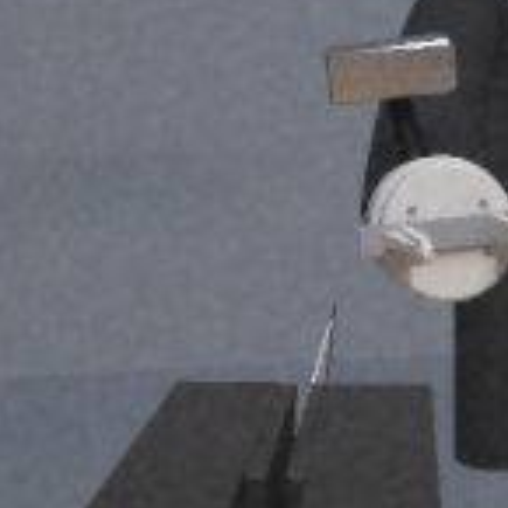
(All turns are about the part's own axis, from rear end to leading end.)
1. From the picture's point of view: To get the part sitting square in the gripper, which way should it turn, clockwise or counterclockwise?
Counterclockwise

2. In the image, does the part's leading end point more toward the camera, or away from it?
Away
